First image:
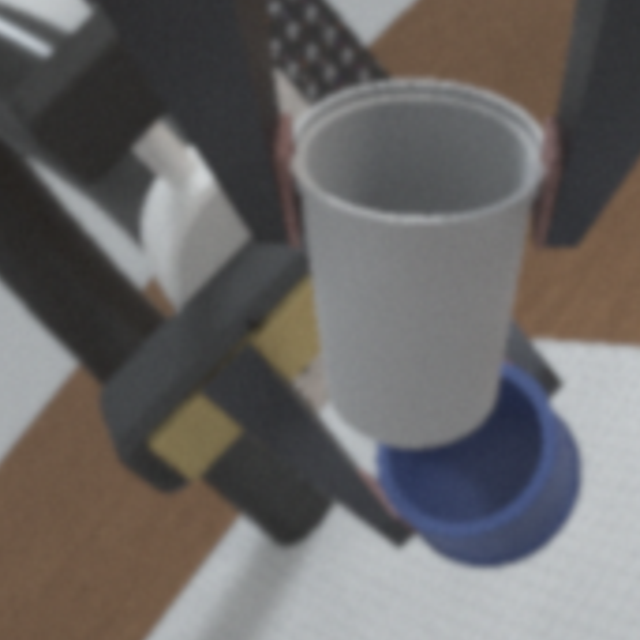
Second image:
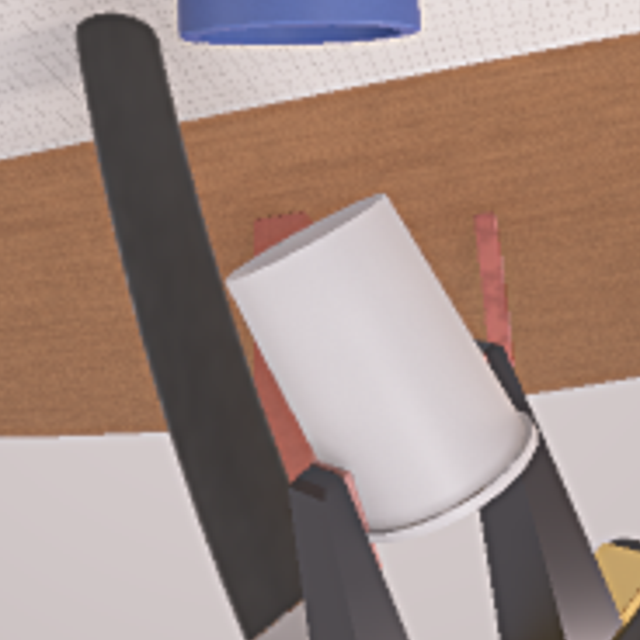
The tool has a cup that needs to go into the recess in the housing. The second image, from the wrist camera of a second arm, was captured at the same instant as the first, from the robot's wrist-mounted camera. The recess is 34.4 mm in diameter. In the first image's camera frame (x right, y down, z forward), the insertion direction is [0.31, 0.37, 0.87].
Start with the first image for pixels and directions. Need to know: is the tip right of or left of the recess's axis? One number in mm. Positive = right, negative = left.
0
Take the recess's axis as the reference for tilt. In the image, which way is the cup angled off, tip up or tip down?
Tip down
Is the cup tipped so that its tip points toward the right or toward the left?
Its tip points toward the left.
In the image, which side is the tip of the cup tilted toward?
Left
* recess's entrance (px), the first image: [464, 444]
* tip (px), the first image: [411, 381]
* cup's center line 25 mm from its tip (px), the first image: [414, 274]
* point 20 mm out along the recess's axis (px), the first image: [435, 409]
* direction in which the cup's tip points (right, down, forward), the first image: [-0.02, 0.67, 0.74]
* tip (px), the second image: [304, 236]
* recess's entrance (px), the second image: [299, 35]
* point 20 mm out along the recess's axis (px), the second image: [303, 154]
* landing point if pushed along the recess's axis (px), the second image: [298, 35]
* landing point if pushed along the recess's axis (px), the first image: [462, 444]
